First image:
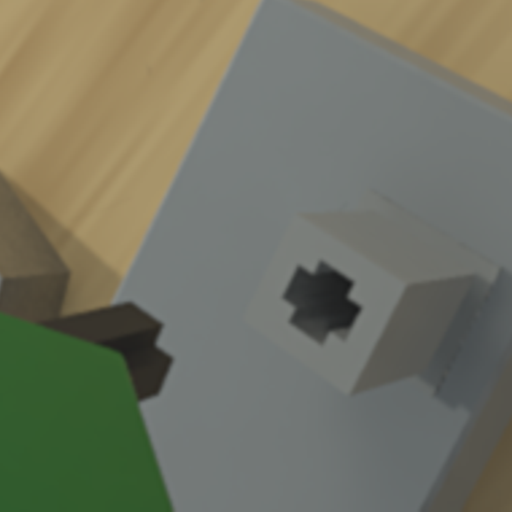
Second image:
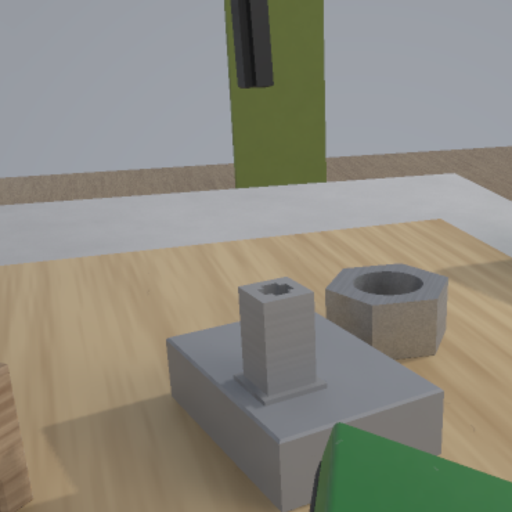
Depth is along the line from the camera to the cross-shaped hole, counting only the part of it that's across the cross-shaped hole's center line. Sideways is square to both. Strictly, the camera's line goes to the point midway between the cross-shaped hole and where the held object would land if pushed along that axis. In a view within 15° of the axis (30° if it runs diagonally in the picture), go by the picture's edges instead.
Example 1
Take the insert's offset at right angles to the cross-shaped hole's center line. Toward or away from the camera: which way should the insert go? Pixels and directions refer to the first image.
Away from the camera
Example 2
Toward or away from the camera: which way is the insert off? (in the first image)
Toward the camera
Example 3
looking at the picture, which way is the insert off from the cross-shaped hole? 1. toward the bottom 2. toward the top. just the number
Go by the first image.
1
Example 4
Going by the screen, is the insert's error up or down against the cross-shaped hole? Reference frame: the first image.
The error is down on the screen.
